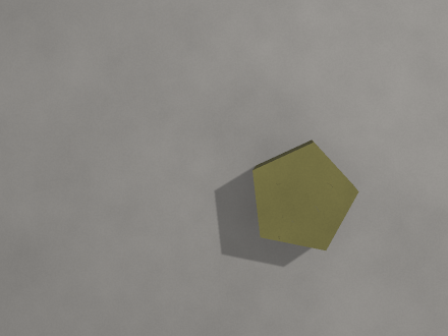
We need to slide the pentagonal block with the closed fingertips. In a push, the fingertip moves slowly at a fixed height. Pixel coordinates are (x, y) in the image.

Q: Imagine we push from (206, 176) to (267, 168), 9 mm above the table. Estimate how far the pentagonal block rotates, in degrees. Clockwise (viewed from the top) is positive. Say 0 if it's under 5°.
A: 17
